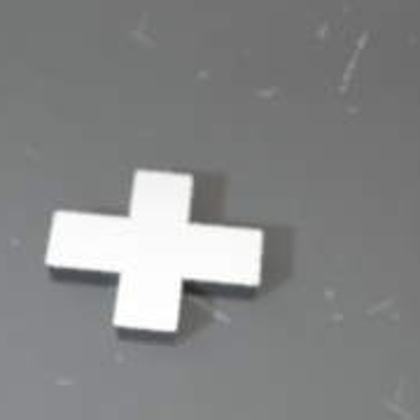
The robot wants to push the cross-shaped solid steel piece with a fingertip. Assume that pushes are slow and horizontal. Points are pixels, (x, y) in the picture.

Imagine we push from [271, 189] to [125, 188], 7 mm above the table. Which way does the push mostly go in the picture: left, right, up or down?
left

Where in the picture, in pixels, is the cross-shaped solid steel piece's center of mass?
[155, 256]

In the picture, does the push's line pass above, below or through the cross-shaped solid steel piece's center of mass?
Above it

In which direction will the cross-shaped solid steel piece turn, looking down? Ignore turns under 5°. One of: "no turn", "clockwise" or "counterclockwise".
counterclockwise
